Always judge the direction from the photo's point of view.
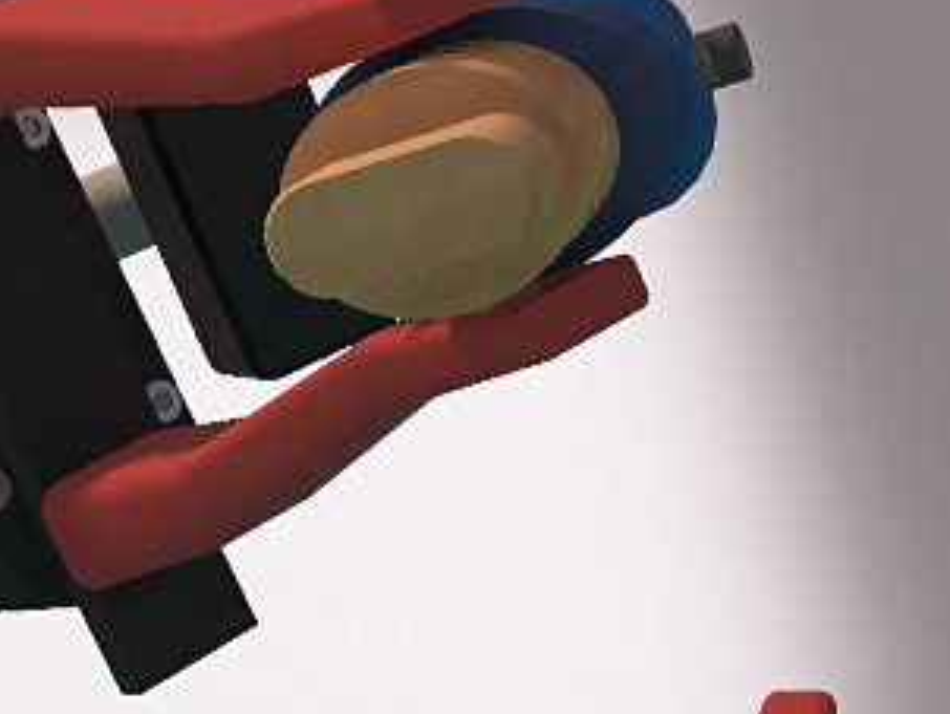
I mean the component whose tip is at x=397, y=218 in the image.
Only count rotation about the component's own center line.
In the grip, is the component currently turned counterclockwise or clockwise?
Clockwise
